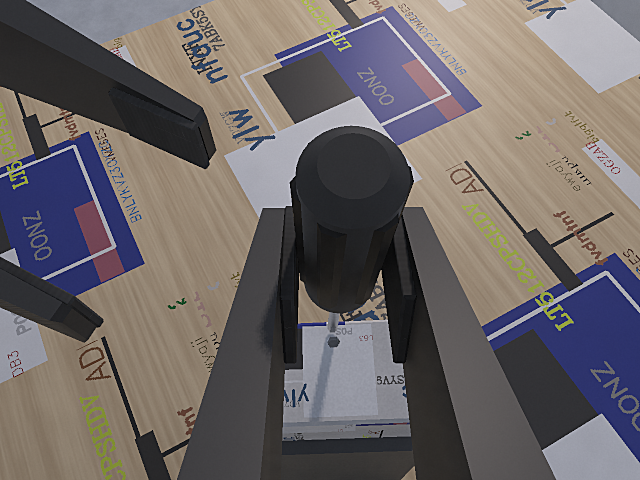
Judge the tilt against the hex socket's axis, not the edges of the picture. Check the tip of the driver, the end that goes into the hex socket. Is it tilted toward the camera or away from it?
Away from it
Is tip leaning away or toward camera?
away
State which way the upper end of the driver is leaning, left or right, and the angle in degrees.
Right, 2.1 degrees
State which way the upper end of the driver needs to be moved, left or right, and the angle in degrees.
Left, 2.1 degrees
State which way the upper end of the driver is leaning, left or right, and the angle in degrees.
Right, 2.1 degrees
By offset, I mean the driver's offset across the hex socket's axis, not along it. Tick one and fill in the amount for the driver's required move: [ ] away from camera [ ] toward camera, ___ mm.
Toward camera, 4 mm
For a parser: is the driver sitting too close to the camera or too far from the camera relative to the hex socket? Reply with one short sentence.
It is too far from the camera.
